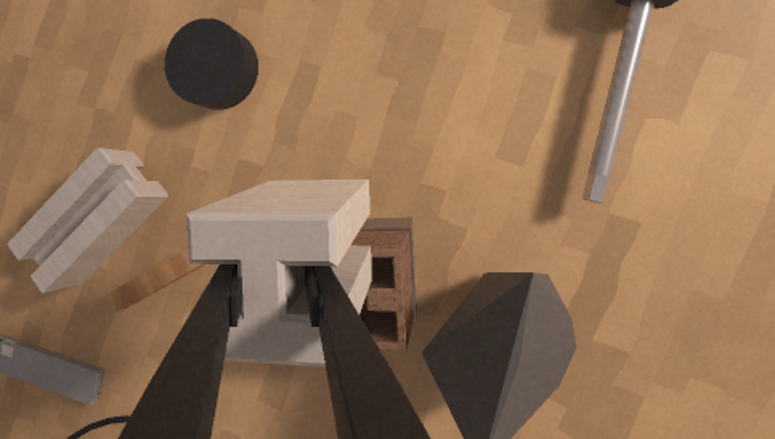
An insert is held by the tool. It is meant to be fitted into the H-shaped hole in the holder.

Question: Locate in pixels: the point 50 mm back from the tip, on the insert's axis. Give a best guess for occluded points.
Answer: (281, 269)
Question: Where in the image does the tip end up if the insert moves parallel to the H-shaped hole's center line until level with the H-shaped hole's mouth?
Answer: (343, 210)
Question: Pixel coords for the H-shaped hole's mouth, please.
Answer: (351, 300)
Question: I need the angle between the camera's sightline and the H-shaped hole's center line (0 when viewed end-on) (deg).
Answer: 20°
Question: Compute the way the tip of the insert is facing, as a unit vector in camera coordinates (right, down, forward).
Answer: [0.25, -0.09, 0.96]
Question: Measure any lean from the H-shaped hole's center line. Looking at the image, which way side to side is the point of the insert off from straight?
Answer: Left
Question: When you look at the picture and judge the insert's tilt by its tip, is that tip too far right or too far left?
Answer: The tip is too far left.
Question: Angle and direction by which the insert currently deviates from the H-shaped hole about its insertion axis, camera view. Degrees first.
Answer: 2° clockwise
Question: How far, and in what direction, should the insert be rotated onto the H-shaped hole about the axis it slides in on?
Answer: 2 degrees counterclockwise
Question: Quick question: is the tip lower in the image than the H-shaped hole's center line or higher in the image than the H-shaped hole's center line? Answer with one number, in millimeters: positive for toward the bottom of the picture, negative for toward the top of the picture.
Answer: -32.5
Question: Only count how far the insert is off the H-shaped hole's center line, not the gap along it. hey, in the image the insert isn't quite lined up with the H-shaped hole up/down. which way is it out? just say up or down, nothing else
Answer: up
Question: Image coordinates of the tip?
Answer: (320, 228)
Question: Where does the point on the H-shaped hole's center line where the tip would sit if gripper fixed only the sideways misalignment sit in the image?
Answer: (330, 336)
